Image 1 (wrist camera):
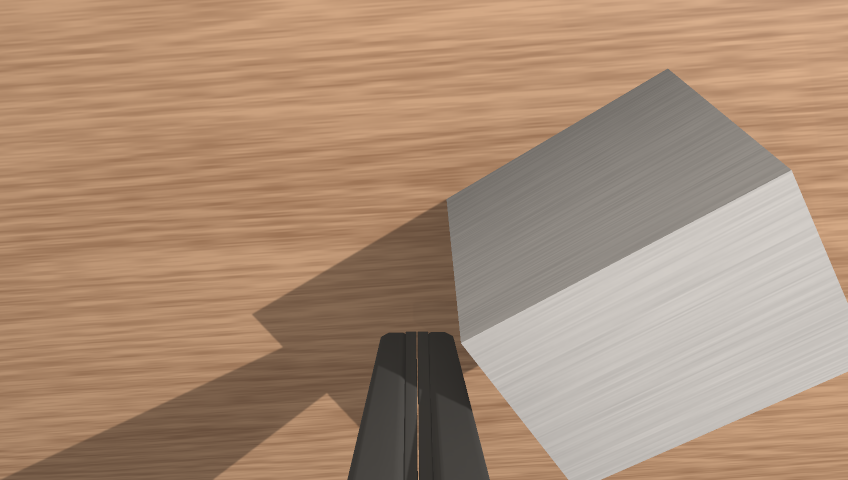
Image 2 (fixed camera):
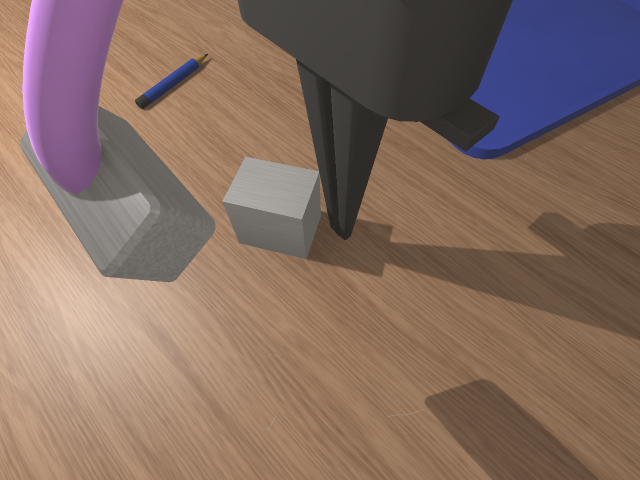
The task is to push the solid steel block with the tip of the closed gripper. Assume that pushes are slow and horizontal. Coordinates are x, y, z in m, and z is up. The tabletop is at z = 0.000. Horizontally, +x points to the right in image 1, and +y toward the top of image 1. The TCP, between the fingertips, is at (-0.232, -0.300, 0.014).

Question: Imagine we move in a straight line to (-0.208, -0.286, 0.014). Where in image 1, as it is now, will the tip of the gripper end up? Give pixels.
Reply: (537, 279)

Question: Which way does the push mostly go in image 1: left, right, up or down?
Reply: right

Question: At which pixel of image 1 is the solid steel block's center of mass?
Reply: (624, 266)

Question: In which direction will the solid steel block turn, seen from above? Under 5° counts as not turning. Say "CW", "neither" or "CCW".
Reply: neither

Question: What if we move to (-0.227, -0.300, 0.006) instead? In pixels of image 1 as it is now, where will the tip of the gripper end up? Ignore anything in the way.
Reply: (439, 316)

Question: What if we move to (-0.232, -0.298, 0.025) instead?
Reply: (417, 369)

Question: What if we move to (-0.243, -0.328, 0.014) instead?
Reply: (365, 440)
